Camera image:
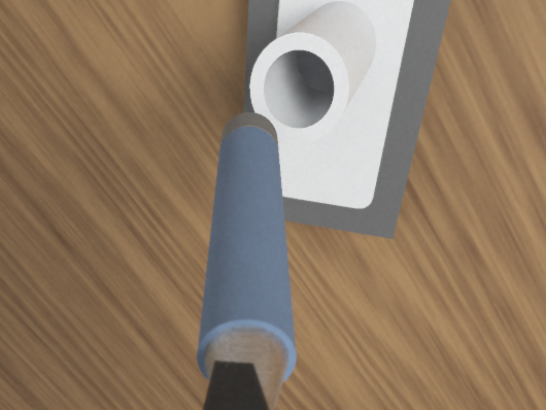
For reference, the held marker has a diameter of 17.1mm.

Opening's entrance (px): (298, 90)
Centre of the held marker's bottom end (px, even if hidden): (249, 140)
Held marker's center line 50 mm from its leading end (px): (248, 220)
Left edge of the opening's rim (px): (263, 87)
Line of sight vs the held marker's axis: 20°
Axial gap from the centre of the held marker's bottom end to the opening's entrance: 4.8 mm
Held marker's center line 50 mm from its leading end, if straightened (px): (189, 206)
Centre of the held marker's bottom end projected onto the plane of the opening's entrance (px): (253, 135)
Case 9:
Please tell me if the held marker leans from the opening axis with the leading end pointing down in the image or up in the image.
Up
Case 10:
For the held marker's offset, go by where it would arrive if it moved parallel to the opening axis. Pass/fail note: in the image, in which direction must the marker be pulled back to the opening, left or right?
Right
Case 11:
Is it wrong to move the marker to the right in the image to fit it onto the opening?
No
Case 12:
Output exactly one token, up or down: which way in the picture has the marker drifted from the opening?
down
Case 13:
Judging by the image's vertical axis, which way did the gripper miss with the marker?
Down
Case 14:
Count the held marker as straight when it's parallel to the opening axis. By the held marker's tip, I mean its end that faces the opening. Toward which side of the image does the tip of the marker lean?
Left
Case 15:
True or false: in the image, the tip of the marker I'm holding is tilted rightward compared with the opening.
False
